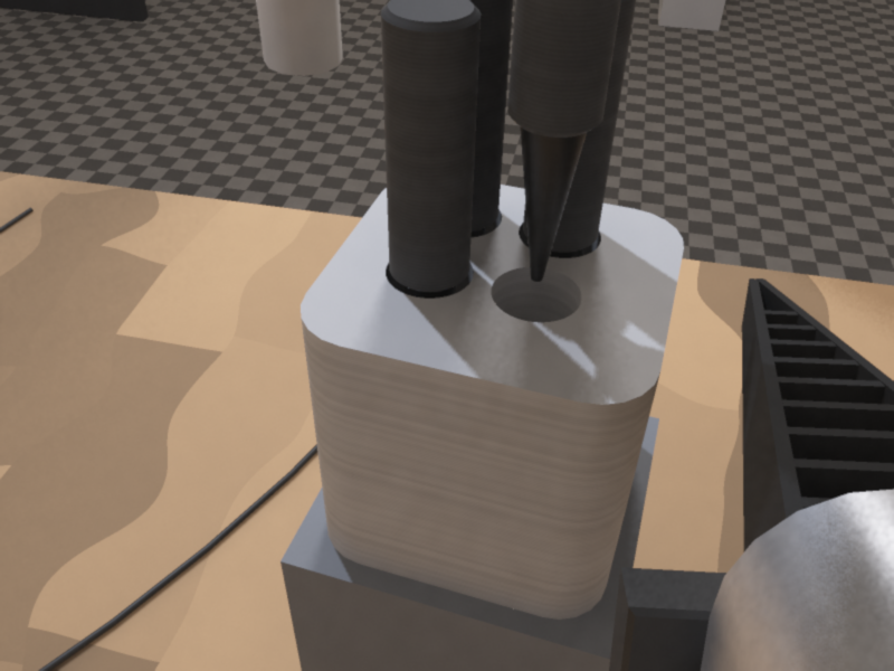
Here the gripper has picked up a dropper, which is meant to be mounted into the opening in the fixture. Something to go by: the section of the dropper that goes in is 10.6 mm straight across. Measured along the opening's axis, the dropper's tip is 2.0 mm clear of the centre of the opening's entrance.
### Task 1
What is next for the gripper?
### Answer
It's lined up and straight, so slide it straight in.
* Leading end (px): [536, 278]
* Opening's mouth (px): [536, 293]
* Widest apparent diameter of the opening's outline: 91 px
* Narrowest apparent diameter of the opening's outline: 55 px
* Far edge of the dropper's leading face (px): [537, 274]
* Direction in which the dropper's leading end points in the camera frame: [-0.03, 0.76, 0.65]
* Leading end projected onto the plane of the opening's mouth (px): [535, 287]
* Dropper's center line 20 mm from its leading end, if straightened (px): [547, 175]
